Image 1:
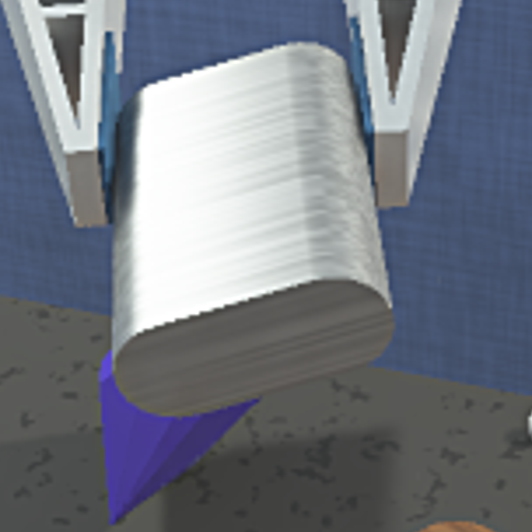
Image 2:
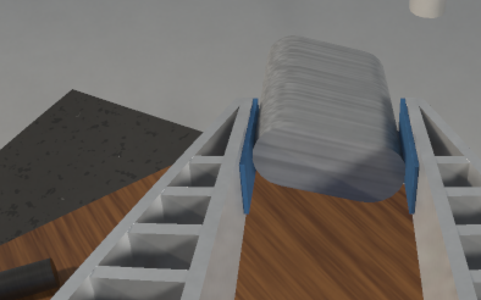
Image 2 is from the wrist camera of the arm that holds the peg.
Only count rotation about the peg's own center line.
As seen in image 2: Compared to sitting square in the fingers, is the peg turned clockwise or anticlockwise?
clockwise
